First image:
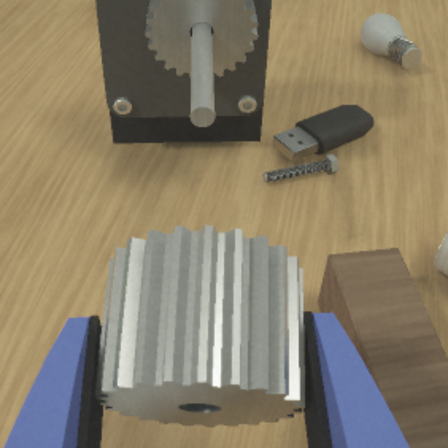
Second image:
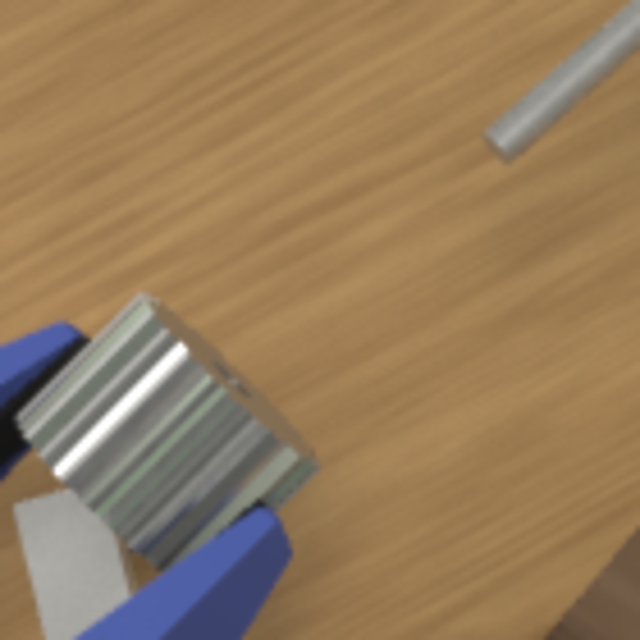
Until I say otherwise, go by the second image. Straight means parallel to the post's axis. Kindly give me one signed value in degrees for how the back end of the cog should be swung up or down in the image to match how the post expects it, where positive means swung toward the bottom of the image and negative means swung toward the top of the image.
-3°

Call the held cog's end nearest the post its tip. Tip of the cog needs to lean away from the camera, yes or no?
Yes

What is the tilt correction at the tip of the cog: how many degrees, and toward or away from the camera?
15° away from the camera

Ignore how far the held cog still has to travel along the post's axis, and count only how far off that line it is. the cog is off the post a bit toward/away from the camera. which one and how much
toward, 0.7 mm

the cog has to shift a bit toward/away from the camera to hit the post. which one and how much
away, 0.7 mm

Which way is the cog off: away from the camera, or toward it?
toward
